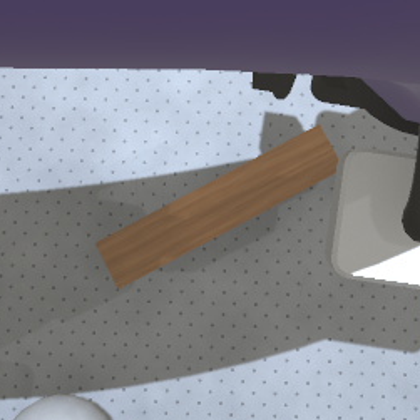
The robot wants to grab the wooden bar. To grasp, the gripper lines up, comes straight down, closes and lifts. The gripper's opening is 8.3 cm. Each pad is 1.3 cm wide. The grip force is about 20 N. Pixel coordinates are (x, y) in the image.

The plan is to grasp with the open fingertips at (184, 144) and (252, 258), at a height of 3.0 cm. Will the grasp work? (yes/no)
no
